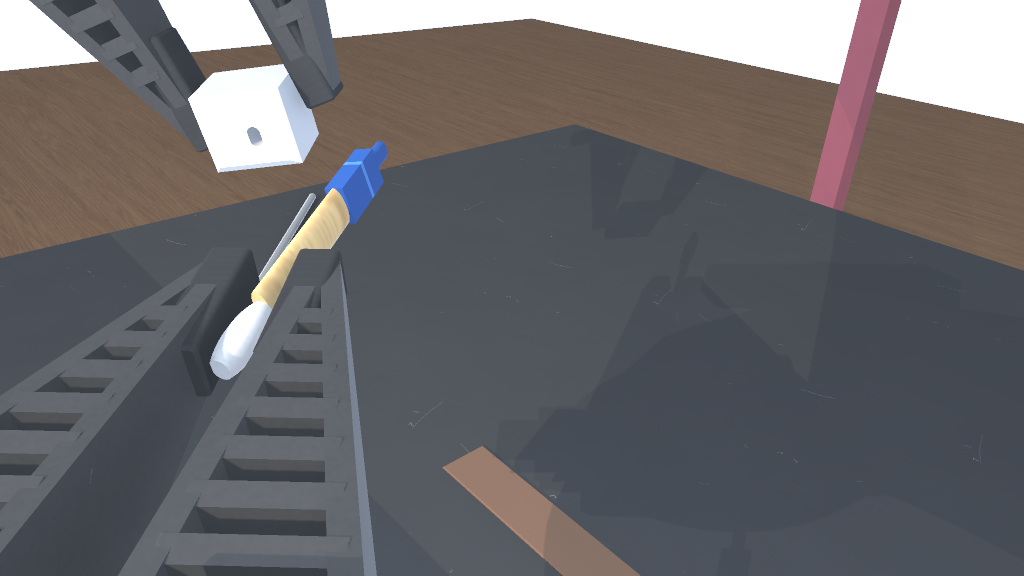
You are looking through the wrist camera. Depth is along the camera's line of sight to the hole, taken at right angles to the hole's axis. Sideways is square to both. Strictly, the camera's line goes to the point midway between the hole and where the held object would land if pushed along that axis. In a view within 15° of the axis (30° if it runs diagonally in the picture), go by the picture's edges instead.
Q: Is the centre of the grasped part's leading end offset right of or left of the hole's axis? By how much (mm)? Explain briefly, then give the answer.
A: Tip at (382, 148), hole at (254, 136)
Gap along the axis ≈ 3.4 mm
Pushed straight in, it lands at (385, 141)
Its miss has a component of 116.5 px right
Scale that way ≈ 5.22 px/mm
Offset = 116.5 / 5.22 = 22.3 mm
Final answer: 22.3 mm right

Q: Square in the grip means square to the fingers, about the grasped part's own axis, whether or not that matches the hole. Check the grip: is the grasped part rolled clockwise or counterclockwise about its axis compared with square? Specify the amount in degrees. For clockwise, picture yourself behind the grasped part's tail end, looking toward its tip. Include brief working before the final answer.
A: Across its tip, its midline runs from (379, 140) to (384, 157)
Square in the fingers, that would run from (381, 140) to (383, 156)
So it's rolled about 11° counterclockwise
Final answer: 11° counterclockwise

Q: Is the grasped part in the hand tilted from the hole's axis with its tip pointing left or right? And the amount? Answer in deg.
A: 8° right

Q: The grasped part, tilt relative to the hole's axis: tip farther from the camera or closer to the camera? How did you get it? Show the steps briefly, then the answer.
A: If it were straight, the grasped part would be seen about 28° from end-on
It's seen about 39° from end-on
Its tail end leans 39 - 28 = 11° farther from the camera, so its tip points closer to the camera
Final answer: Closer

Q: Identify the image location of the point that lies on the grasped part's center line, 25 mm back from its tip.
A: (328, 222)

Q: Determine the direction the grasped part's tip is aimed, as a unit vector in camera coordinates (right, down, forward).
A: [0.24, -0.64, 0.73]
